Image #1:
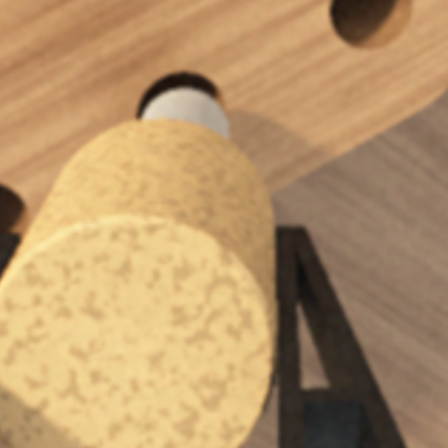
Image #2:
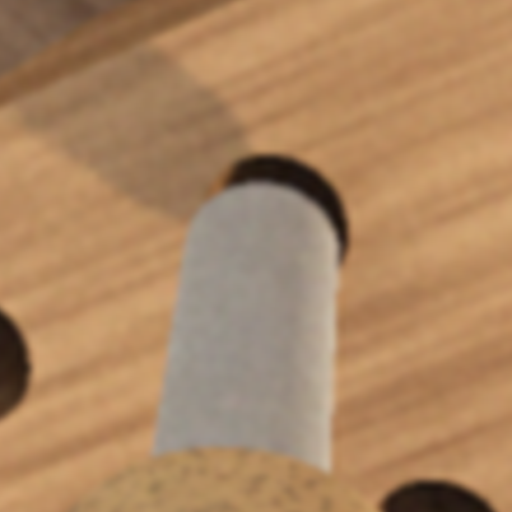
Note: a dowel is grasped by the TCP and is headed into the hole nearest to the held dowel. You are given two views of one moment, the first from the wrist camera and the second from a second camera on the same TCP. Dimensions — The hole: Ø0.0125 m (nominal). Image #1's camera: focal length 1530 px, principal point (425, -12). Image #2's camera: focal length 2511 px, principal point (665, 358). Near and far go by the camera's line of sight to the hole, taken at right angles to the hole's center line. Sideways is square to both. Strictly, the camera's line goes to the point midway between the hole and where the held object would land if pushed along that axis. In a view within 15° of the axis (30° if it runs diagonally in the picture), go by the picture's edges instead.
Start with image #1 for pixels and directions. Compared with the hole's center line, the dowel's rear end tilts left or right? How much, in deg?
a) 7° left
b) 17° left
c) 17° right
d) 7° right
a
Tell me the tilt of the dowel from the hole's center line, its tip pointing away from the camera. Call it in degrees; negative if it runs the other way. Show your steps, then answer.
Tip at (184, 132)
50 mm back along its center line: (160, 231)
If it were straight, that would be at (262, 296)
The difference has a component of 96.6 px toward the camera
At about 8.58 px/mm, that's 96.6 / 8.58 = 11.3 mm
Its rear end leans asin(11.3 / 50) = 13° that way, so its tip points away from the camera
Answer: 13
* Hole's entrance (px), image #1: (181, 113)
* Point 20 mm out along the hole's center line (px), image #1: (207, 165)
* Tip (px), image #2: (261, 252)
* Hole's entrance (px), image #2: (274, 227)
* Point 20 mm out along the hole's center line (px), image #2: (206, 304)
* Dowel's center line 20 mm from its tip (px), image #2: (249, 377)
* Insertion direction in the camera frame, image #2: [0.11, -0.34, 0.94]
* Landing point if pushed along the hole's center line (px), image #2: (284, 226)
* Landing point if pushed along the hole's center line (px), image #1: (175, 115)
